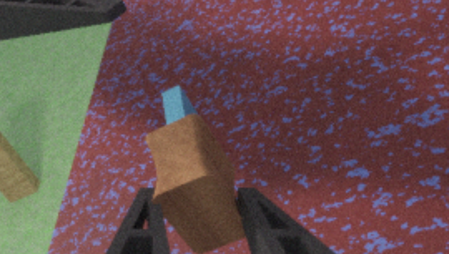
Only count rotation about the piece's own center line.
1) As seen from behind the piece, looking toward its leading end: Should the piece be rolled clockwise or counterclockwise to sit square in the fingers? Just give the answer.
clockwise

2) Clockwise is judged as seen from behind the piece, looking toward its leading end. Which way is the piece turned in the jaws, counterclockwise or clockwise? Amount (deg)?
counterclockwise, 32°

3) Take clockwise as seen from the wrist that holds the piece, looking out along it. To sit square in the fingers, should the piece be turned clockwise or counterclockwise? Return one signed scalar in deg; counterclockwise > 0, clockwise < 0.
-32

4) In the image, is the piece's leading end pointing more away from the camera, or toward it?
away

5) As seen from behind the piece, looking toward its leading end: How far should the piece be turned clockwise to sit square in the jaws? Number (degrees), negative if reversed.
+32
